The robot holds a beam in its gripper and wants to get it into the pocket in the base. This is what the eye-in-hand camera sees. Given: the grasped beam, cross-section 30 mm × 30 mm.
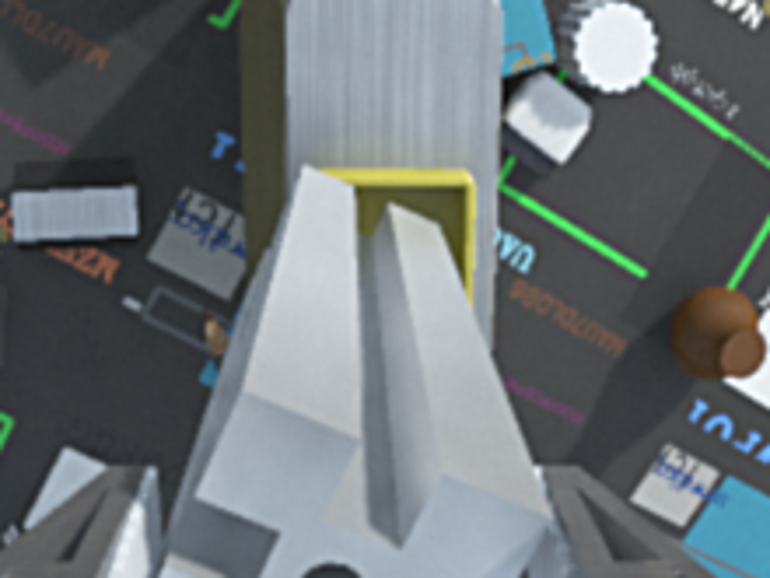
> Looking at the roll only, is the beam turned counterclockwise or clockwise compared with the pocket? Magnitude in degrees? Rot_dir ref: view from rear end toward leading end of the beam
24 degrees clockwise
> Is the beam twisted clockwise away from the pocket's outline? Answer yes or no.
Yes
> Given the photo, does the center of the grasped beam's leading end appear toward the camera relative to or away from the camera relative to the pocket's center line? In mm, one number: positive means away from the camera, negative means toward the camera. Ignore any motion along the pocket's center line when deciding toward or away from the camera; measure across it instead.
-3
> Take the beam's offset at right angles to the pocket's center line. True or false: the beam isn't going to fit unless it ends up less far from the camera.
False
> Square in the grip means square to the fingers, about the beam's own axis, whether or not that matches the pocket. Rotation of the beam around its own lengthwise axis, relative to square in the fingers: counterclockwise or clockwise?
clockwise
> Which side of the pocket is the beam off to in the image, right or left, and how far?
Left, 11 mm
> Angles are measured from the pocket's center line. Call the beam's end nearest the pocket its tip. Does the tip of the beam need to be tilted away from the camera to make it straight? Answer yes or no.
no
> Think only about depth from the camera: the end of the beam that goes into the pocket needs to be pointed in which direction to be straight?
Toward the camera
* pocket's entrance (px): [392, 258]
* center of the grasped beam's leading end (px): [341, 260]
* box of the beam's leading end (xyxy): [246, 164, 437, 351]
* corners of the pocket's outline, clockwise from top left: [318, 185], [468, 186], [463, 328], [319, 328]
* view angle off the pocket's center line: 16 degrees
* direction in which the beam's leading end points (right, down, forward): [0.01, -0.27, 0.96]
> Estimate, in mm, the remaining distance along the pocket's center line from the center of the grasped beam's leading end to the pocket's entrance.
Unclear at this size: about 0 to 23 mm. A closer look would settle it.
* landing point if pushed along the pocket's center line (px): [341, 248]
